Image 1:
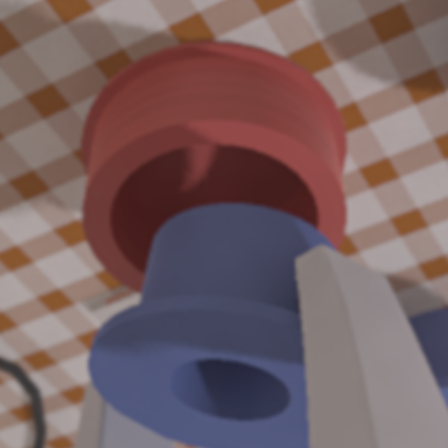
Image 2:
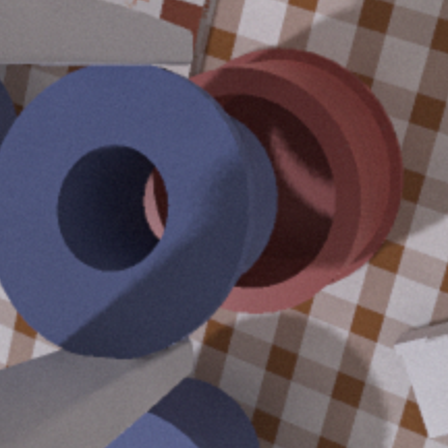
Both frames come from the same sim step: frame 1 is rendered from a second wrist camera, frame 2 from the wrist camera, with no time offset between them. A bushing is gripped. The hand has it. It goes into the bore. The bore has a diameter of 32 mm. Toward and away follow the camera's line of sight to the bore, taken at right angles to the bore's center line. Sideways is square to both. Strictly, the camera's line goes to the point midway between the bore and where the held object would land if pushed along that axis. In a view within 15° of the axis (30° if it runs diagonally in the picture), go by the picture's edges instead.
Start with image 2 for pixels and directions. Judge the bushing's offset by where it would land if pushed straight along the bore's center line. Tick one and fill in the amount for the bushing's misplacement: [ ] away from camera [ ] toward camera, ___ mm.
Away from camera, 5.8 mm
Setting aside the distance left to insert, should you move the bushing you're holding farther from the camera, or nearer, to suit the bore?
Nearer
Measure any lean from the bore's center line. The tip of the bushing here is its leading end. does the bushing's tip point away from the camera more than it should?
yes
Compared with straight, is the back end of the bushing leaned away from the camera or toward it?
Toward the camera
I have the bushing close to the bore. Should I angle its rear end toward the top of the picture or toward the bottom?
Bottom
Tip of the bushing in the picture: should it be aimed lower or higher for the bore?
higher
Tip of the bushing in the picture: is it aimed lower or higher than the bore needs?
lower
